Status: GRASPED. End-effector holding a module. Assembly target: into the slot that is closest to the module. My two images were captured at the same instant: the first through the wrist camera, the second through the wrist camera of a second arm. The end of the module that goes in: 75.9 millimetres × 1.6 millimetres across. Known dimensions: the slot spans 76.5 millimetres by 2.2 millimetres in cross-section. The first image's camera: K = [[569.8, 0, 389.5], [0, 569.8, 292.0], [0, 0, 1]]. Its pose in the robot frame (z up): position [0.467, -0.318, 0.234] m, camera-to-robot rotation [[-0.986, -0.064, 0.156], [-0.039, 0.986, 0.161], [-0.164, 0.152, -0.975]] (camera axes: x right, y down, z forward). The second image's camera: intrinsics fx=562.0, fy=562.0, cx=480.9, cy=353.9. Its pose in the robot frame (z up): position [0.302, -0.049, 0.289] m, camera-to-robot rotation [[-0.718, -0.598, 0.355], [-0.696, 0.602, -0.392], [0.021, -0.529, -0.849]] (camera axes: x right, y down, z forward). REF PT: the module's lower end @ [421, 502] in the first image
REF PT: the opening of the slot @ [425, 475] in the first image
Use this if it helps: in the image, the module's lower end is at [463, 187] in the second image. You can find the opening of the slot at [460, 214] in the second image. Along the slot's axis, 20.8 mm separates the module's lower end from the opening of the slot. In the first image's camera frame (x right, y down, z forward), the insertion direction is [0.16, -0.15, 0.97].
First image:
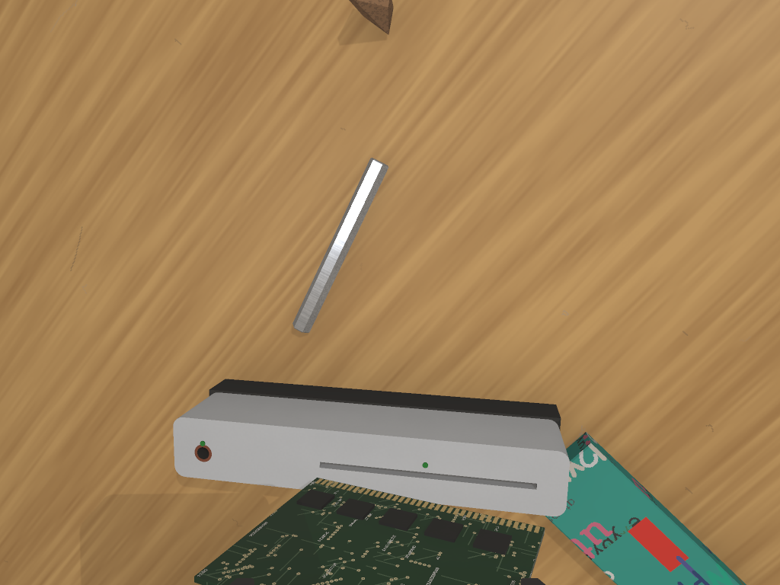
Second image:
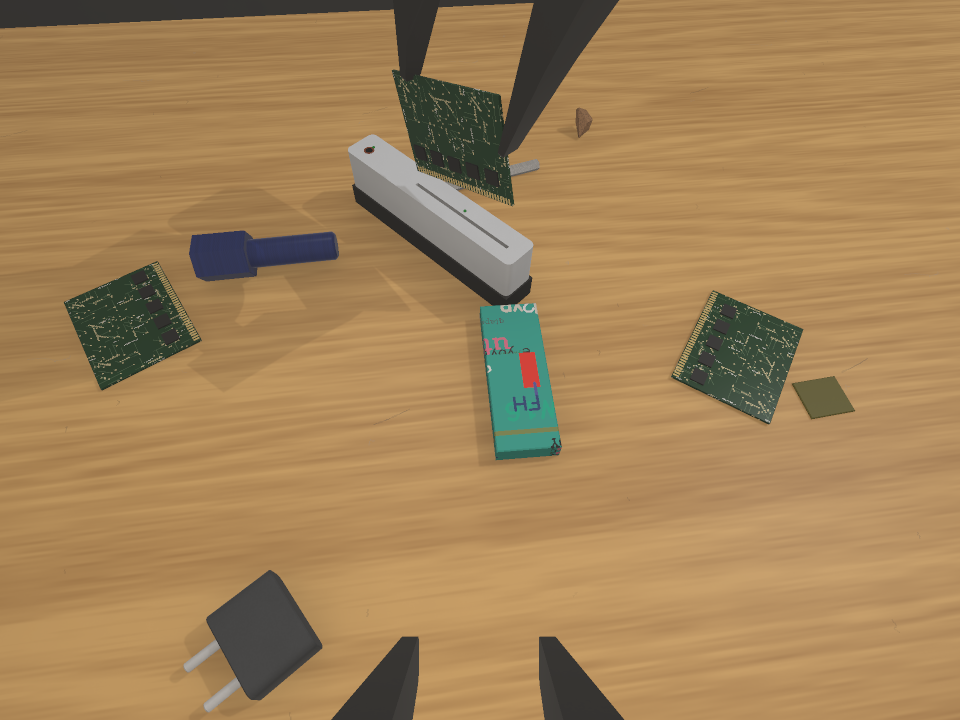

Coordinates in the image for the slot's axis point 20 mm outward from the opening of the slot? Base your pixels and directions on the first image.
[418, 504]

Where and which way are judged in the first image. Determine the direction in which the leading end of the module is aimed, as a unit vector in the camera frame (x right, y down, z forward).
[0.40, -0.12, 0.91]

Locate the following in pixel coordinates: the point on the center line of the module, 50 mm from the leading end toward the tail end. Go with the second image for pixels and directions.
[445, 99]

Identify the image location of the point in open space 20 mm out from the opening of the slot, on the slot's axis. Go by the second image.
[460, 188]

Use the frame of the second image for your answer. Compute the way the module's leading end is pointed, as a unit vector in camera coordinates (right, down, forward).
[0.15, 0.67, 0.73]

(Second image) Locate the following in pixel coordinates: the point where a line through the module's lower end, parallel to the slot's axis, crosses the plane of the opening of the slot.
[463, 214]

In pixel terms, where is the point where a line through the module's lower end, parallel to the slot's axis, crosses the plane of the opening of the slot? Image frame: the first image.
[428, 472]

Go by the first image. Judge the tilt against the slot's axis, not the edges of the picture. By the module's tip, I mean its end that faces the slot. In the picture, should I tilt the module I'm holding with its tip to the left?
Yes

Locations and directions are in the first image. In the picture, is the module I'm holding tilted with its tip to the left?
No

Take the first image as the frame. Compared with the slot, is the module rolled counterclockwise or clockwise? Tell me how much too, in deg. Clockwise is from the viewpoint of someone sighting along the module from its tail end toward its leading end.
counterclockwise, 1°

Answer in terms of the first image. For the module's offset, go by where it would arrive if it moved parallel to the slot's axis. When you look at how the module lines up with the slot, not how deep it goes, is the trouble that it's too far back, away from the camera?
No

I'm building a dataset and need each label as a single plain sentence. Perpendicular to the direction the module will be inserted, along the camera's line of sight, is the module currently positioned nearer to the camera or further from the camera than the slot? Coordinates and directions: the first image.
It is positioned nearer to the camera.
